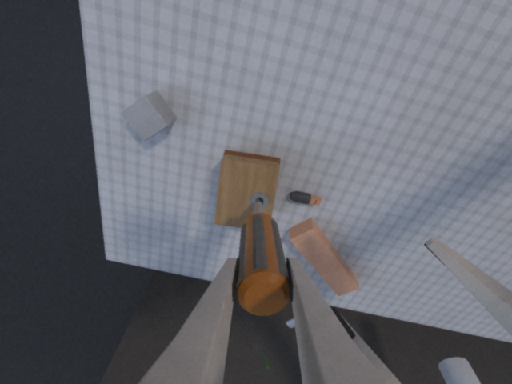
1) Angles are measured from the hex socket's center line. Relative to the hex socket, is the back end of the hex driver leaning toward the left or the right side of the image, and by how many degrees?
Toward the right side, 2 degrees

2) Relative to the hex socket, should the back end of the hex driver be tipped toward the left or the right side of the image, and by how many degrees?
Toward the left side, 2 degrees

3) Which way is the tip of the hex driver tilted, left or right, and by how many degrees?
Left, 2 degrees

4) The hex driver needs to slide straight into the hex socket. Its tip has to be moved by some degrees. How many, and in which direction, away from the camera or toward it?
2 degrees, away from the camera.
